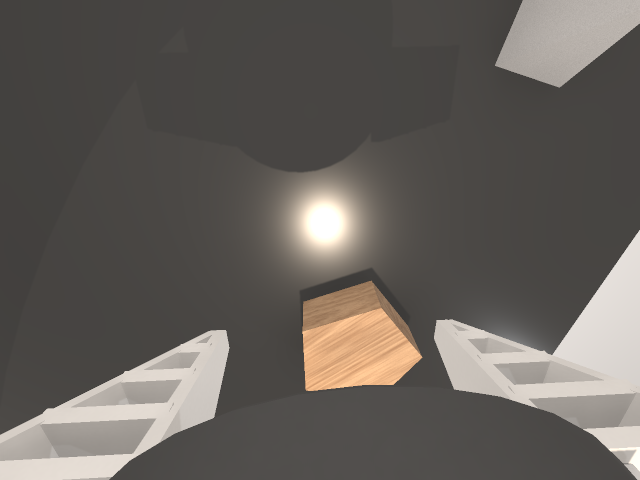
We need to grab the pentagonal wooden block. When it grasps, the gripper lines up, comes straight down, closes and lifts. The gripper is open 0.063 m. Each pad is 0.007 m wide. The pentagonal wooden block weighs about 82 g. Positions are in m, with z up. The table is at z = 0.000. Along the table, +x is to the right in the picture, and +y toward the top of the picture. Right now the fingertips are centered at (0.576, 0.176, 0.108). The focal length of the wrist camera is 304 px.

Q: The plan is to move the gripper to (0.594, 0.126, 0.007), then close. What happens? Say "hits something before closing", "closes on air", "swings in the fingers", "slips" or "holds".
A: slips

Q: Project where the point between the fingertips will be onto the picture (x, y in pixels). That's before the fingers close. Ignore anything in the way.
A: (346, 289)

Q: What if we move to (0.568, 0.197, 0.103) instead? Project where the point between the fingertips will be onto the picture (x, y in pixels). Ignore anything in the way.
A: (305, 266)

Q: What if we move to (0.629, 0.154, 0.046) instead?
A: (423, 284)

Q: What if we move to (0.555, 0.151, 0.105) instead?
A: (268, 387)

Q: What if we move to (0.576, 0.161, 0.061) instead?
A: (324, 290)

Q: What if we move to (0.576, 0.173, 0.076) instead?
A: (326, 285)

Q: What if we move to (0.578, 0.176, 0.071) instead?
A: (329, 272)
